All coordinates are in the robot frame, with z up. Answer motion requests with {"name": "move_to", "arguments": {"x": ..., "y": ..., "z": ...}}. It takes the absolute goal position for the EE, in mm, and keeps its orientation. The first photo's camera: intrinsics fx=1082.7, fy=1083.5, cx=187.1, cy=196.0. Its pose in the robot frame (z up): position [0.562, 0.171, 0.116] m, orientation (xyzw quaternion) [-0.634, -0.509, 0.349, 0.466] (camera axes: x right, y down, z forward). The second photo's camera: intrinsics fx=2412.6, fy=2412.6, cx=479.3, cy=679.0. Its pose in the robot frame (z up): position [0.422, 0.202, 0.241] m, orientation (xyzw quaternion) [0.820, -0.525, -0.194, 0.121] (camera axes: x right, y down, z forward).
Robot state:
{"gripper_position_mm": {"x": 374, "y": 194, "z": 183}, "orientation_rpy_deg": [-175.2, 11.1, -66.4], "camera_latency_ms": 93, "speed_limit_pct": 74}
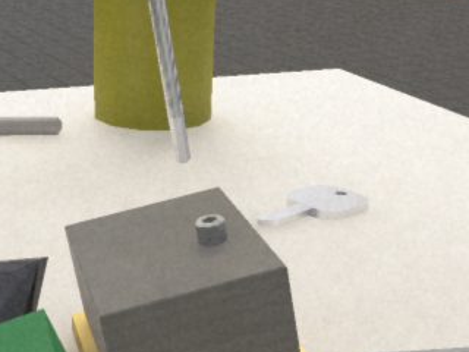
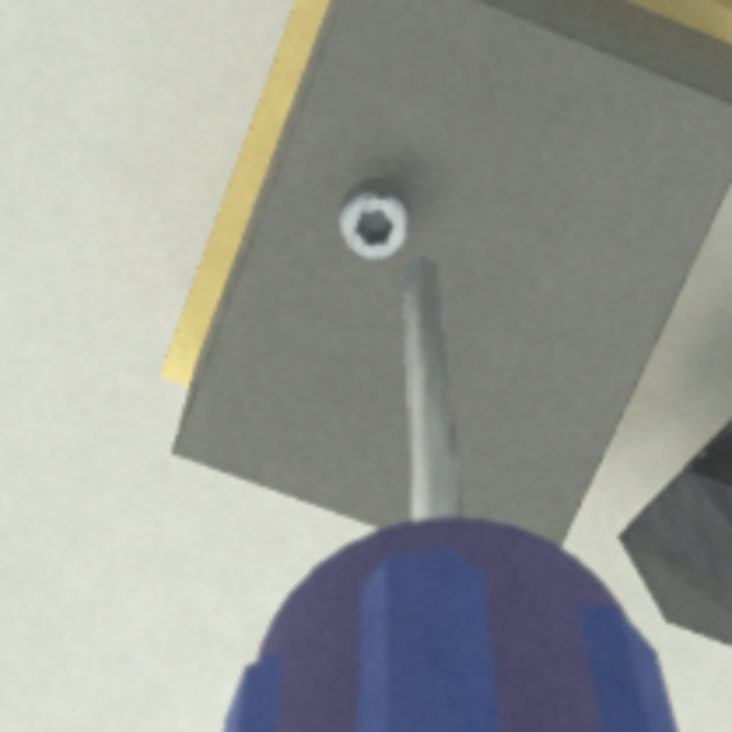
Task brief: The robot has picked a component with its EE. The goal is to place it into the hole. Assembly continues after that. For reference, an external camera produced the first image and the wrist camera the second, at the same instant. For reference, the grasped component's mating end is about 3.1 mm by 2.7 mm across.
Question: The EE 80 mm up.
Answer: {"name": "move_to", "arguments": {"x": 374, "y": 194, "z": 263}}
